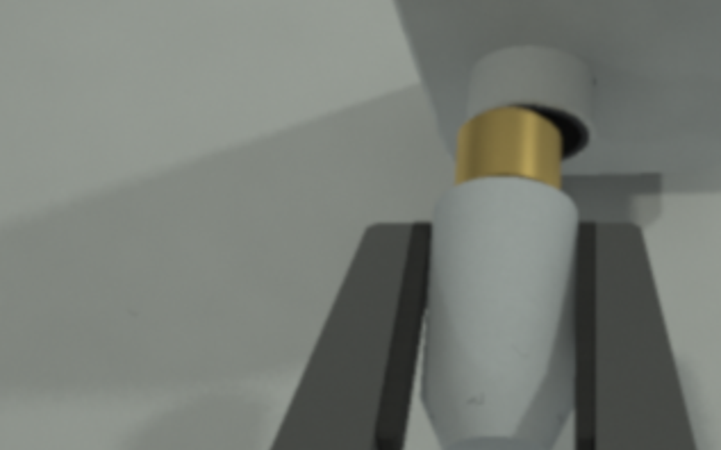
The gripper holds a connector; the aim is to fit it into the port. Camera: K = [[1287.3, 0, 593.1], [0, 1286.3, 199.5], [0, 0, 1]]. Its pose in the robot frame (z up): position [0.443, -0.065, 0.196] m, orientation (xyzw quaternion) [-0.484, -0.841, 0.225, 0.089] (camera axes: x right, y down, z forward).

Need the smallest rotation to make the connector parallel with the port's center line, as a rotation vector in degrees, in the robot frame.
[-2, 3, -1]

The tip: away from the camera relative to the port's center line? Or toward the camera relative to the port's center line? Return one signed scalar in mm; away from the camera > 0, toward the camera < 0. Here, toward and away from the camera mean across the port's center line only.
-9

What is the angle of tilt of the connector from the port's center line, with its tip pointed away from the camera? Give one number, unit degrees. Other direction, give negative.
+4

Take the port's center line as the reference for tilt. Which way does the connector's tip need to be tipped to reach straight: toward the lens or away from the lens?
Toward the lens, by 4°.

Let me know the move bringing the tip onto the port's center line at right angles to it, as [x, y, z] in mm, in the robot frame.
[-0.9, 1.5, -8.9]

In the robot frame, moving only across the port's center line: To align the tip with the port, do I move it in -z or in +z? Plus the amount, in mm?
9 mm -z
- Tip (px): x=509, y=127
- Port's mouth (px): x=530, y=135
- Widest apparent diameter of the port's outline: 103 px
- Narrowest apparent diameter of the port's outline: 52 px
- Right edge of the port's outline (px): x=581, y=138
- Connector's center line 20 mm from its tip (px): x=504, y=255
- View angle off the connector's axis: 55°
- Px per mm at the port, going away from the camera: 3.5
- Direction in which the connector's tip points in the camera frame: [0.00, -0.85, 0.52]
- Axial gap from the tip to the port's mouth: 4 mm
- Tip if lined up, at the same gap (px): x=529, y=159
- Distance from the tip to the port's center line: 9 mm
